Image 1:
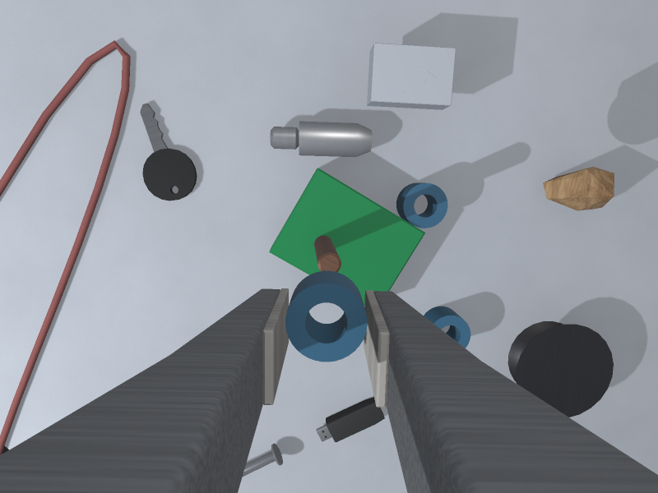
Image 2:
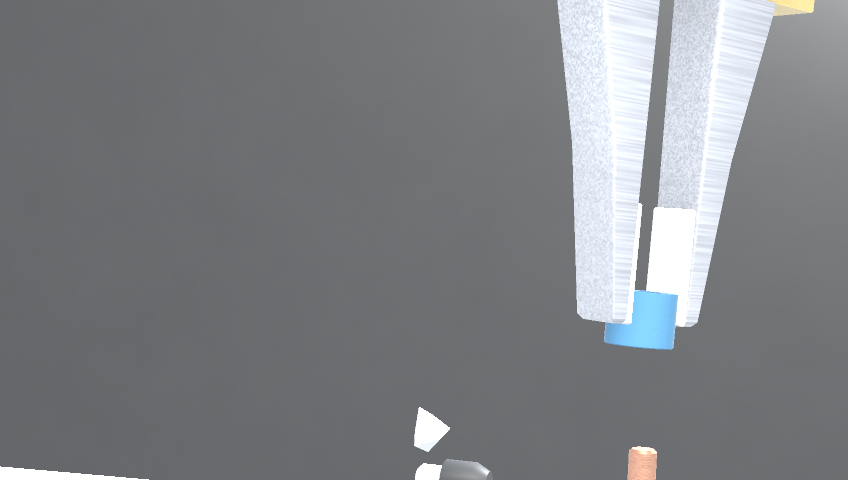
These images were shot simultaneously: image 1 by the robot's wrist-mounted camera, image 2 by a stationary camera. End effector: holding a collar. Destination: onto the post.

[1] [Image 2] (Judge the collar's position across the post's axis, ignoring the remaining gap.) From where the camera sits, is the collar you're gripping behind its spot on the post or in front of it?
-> Behind
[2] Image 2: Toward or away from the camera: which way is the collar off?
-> Away from the camera
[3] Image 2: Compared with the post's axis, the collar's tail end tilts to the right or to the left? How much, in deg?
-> right, 3 deg
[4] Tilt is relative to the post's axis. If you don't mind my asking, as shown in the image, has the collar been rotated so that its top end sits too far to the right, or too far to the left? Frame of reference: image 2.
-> Its top end sits 3° too far to the right.
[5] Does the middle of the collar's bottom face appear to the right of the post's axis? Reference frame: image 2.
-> no
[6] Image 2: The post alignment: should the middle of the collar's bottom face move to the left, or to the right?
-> right
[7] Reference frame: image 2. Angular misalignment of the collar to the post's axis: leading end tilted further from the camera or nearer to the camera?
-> nearer
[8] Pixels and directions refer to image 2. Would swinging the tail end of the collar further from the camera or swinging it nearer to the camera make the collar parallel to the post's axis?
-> nearer
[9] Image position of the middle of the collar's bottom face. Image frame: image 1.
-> (326, 305)
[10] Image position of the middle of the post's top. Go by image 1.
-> (329, 264)
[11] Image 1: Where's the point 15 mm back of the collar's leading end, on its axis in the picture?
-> (326, 320)
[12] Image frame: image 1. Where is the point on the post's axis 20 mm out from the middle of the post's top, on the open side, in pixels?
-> (333, 275)
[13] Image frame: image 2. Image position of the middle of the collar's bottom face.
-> (638, 345)
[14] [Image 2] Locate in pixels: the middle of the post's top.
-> (643, 448)
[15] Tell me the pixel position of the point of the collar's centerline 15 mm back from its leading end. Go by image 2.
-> (642, 299)
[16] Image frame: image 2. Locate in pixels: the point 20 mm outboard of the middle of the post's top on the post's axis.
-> (646, 386)
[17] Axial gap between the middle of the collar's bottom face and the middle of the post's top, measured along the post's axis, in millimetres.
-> 32.3 mm
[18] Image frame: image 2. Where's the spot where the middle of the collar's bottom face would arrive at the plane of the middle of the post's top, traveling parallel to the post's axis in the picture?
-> (633, 444)
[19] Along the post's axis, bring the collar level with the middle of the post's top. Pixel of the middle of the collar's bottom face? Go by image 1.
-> (322, 282)
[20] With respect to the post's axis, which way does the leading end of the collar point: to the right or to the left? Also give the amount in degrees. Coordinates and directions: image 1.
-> right, 3 deg
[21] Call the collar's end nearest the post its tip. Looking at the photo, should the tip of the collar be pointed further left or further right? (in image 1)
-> It should be pointed further left.
